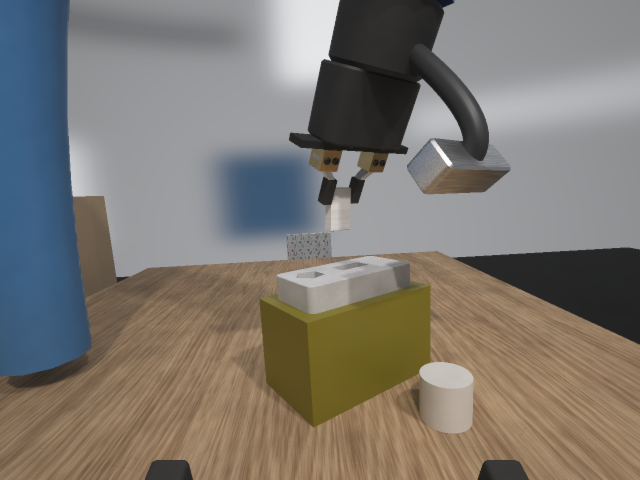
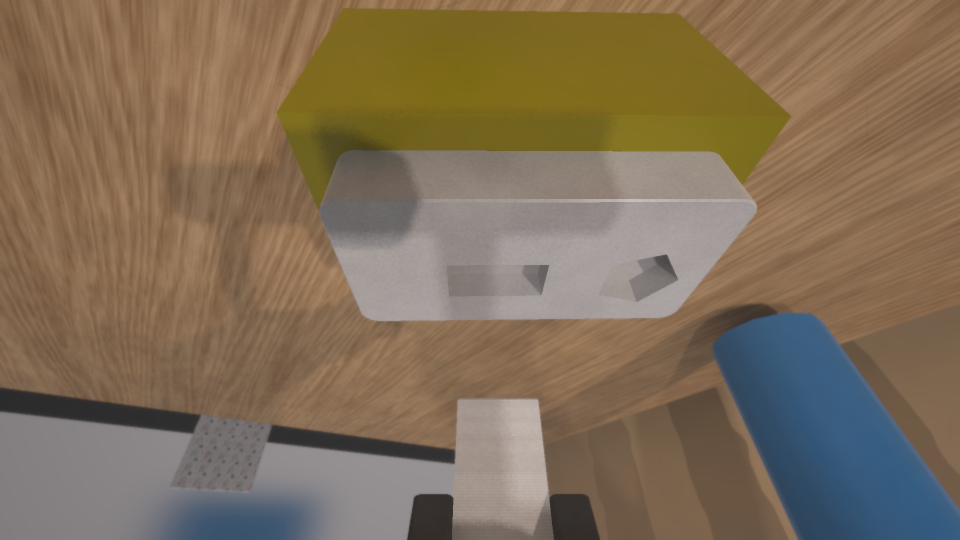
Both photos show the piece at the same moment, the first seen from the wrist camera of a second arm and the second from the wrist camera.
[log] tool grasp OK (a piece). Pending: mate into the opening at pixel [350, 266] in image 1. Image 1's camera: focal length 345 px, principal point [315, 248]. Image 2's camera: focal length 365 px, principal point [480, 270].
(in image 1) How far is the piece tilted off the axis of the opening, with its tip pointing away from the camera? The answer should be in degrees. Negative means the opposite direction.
+2
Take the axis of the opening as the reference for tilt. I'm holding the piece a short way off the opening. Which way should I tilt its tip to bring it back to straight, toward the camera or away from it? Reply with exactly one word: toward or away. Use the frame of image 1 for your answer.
toward
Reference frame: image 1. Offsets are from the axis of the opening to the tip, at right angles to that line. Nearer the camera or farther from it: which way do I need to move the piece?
Nearer the camera.
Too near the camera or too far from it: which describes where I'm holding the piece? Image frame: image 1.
Too far from it.
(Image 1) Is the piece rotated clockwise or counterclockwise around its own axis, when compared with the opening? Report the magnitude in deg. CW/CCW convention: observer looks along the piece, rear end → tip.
1° counterclockwise
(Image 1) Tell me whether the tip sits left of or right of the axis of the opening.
left
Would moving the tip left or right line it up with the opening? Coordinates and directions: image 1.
right
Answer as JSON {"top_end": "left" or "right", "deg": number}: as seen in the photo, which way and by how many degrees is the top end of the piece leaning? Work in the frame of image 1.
{"top_end": "right", "deg": 4}
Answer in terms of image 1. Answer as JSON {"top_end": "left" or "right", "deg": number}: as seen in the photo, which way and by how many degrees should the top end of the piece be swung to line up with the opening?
{"top_end": "left", "deg": 4}
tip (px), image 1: [337, 230]
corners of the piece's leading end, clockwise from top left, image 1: [326, 230], [343, 228], [348, 229], [330, 231]
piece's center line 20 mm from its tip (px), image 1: [338, 207]
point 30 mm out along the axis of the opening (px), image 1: [349, 230]
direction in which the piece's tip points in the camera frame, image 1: [-0.01, 0.98, 0.21]
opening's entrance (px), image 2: [496, 281]
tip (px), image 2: [497, 403]
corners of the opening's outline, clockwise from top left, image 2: [446, 265], [549, 264], [541, 295], [449, 296]
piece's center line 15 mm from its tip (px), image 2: [499, 462]
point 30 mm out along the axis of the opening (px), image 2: [503, 380]
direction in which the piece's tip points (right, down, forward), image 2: [0.00, -0.73, 0.69]
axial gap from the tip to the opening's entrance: 29.7 mm
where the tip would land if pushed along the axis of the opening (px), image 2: [492, 311]
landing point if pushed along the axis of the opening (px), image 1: [339, 263]
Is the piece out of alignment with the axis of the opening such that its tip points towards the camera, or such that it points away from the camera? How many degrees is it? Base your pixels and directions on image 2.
4° away
